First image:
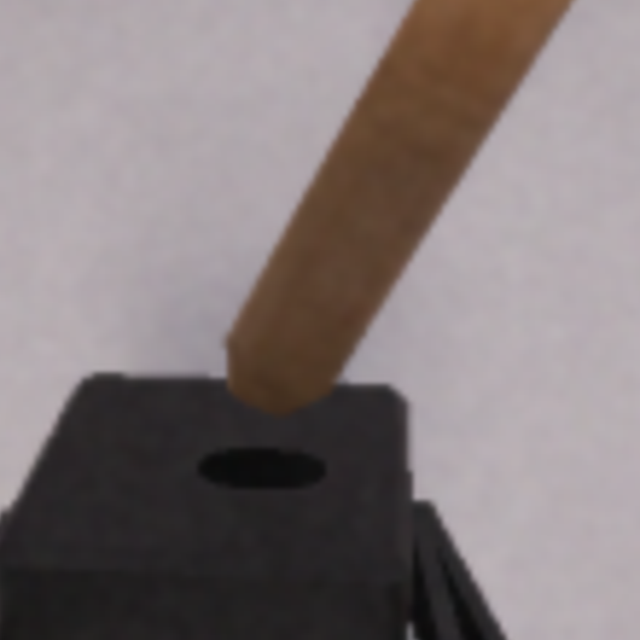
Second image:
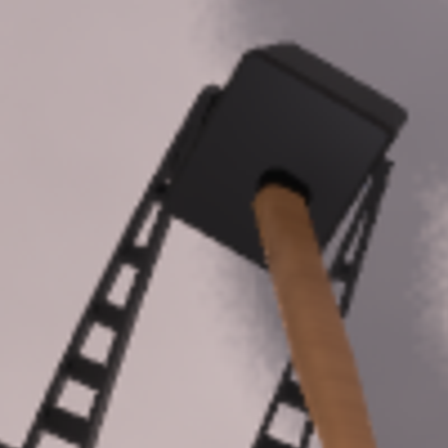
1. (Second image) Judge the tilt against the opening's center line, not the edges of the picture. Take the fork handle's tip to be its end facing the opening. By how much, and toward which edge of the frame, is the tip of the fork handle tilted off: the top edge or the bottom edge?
21° toward the top edge
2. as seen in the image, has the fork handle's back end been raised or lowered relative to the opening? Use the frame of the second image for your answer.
it's been lowered.
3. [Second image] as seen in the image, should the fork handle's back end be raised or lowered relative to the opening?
it should be raised.
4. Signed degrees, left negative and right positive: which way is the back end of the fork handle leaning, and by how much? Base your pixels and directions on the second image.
+16°
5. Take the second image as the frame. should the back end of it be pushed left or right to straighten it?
left
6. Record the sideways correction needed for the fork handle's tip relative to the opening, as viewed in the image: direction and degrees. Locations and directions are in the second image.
Right, 16°
